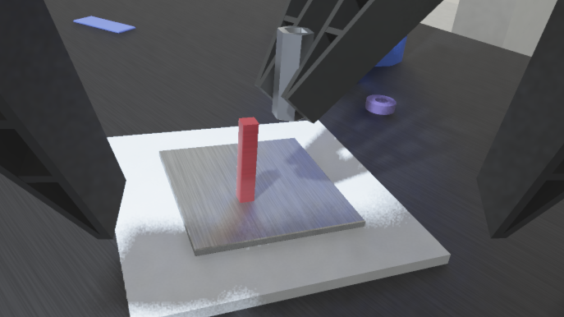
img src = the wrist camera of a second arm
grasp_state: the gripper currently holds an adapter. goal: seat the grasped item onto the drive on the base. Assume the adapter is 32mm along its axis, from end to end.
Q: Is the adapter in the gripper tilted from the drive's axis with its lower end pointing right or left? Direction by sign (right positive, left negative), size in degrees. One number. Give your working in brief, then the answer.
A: Lower end at (288,115)
30 mm back along its center line: (295,36)
If it were straight, that would be at (295,36)
The difference has a component of 0.7 px left
At about 2.84 px/mm, that's 0.7 / 2.84 = 0.2 mm
Its upper end leans asin(0.2 / 30) = 0° that way
So: 0

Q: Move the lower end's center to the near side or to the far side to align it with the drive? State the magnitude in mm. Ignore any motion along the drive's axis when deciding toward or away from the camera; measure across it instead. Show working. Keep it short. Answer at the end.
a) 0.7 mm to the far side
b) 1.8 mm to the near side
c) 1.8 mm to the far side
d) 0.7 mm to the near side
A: Lower end at (288,115), drive at (248,121)
Gap along the axis ≈ 2.9 mm
Pushed straight on, it lands at (287,122)
Its miss has a component of 2.0 px to the far side
Scale that way ≈ 1.09 px/mm
Offset = 2.0 / 1.09 = 1.8 mm
So: b

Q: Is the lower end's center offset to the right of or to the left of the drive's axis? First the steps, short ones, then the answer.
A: Lower end at (288,115), drive at (248,121)
Gap along the axis ≈ 2.9 mm
Pushed straight on, it lands at (287,122)
Its miss has a component of 39.0 px right
Scale that way ≈ 2.6 px/mm
Offset = 39.0 / 2.6 = 15.0 mm
So: right

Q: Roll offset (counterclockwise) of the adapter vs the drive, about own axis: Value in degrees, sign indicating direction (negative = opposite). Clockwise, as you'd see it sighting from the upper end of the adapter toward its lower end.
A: -4
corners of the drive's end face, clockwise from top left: (238,118), (254,117), (259,124), (243,125)
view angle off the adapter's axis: 67 deg
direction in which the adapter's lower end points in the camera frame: [-0.08, 0.85, 0.53]
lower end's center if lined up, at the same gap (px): (249,114)
